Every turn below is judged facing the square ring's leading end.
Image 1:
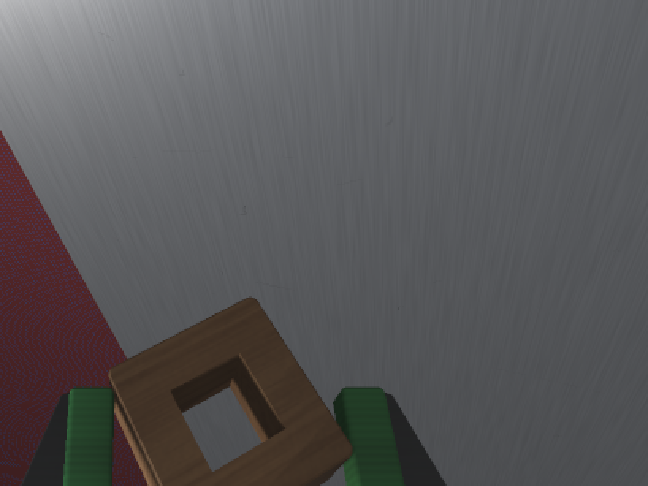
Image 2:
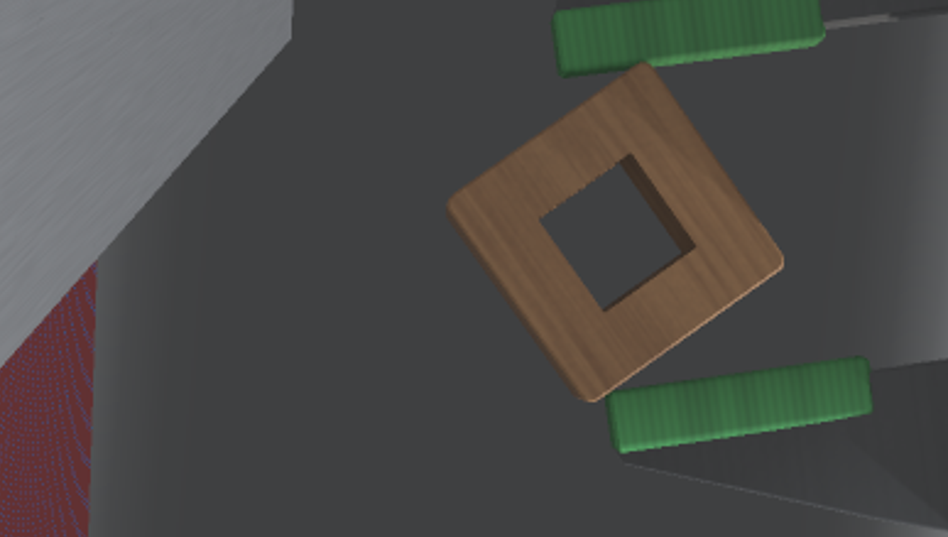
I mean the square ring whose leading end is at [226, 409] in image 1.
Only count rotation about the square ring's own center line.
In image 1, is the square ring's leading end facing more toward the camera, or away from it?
Toward
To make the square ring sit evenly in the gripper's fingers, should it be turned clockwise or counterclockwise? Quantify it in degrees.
Clockwise, 27°
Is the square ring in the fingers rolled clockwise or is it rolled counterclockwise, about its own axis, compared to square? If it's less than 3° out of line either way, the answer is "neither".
Counterclockwise
